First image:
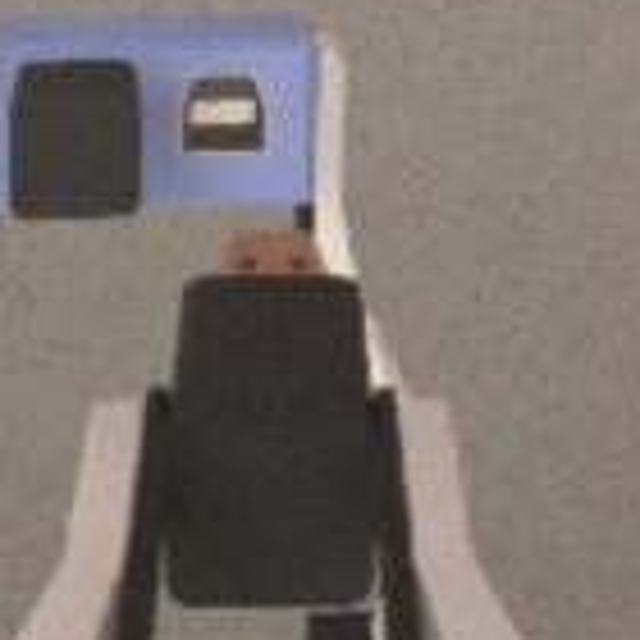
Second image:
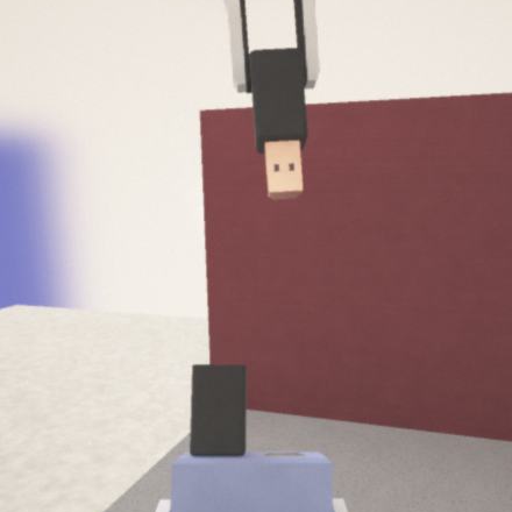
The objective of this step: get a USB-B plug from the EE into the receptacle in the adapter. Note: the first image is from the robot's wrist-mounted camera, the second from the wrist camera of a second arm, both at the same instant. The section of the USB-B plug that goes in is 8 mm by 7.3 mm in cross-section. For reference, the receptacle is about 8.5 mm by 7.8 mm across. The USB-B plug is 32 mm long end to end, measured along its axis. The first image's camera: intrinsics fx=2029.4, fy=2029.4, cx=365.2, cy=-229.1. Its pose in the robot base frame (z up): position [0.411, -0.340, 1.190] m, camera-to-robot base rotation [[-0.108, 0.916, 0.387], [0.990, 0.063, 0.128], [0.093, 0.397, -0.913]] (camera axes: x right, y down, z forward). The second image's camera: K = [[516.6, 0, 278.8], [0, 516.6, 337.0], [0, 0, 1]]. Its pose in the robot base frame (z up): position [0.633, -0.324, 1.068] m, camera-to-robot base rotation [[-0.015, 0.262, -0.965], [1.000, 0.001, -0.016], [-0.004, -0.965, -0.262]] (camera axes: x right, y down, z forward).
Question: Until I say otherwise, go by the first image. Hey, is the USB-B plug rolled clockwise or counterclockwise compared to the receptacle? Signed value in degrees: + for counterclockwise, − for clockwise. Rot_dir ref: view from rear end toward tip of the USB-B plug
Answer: -0.3
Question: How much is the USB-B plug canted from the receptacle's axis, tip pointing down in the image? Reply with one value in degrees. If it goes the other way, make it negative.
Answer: -10.0
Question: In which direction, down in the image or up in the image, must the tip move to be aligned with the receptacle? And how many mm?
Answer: Up, 1.1 mm
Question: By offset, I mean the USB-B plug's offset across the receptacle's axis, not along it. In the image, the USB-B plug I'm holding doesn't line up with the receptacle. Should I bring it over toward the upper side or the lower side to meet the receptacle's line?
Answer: upper
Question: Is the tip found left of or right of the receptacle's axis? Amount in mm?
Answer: 0.0 mm
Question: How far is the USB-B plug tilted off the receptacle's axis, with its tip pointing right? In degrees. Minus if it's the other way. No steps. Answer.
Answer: +4.9
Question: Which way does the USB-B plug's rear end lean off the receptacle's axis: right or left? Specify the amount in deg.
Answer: Left, 4.9 deg
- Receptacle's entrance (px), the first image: (223, 113)
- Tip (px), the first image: (272, 277)
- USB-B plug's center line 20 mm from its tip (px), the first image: (271, 412)
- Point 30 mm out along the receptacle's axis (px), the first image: (243, 173)
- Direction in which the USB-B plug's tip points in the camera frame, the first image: [-0.04, -0.18, 0.98]
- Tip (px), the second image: (285, 195)
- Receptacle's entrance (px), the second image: (284, 454)
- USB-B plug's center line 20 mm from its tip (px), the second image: (278, 111)
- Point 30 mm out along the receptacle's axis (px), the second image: (284, 324)
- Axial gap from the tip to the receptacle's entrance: 61.5 mm
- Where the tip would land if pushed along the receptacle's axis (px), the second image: (284, 454)
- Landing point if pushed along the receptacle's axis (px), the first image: (223, 124)
